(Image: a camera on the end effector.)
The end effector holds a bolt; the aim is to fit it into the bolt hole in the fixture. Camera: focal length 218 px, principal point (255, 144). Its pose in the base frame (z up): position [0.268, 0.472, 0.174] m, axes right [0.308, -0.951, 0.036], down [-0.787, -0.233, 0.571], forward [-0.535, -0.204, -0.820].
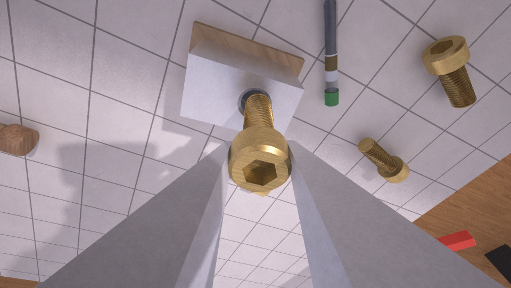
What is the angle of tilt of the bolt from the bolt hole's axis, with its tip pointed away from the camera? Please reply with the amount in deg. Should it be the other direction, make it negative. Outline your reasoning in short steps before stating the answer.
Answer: Tip at (258, 105)
50 mm back along its center line: (259, 159)
If it were straight, that would be at (263, 157)
The difference has a component of 2.1 px farther from the camera
At about 1.9 px/mm, that's 2.1 / 1.9 = 1.1 mm
Its tail end leans asin(1.1 / 50) = 1° that way, so its tip points closer to the camera
Answer: -1
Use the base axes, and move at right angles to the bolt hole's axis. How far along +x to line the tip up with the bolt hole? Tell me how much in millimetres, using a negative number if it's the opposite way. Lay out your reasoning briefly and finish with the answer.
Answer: Move right ≈ -2.2 mm, along [0.39, -0.92, 0.00]
Move farther from the camera ≈ -0.5 mm, along [-0.92, -0.39, 0.00]
x: -2.2 × 0.39 + -0.5 × -0.92 = -0.4 mm
Answer: -0.4
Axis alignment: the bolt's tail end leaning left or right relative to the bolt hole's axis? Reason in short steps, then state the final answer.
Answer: Tip at (258, 105)
50 mm back along its center line: (259, 159)
If it were straight, that would be at (263, 157)
The difference has a component of 4.6 px left
At about 2.43 px/mm, that's 4.6 / 2.43 = 1.9 mm
Its tail end leans asin(1.9 / 50) = 2° that way, so its tip points right
Answer: left
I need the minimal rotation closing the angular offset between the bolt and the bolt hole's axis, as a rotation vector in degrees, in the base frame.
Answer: [2, 2, 0]
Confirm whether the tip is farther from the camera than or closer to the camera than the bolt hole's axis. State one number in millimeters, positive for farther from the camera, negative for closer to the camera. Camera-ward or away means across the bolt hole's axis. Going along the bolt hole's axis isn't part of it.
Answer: +0.5
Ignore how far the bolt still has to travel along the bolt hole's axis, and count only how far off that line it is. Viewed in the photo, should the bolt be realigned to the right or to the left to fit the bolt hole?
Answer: Left
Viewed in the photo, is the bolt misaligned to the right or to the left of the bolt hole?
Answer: Right
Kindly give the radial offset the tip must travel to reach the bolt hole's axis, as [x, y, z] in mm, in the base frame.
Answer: [-0.3, 2.2, 0.0]
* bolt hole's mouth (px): (254, 104)
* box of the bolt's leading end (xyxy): [246, 93, 270, 115]
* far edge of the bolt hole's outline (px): (255, 116)
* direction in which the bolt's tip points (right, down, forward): [0.00, -0.59, 0.81]
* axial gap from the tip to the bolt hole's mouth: 0.5 mm
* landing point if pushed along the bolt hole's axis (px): (258, 104)
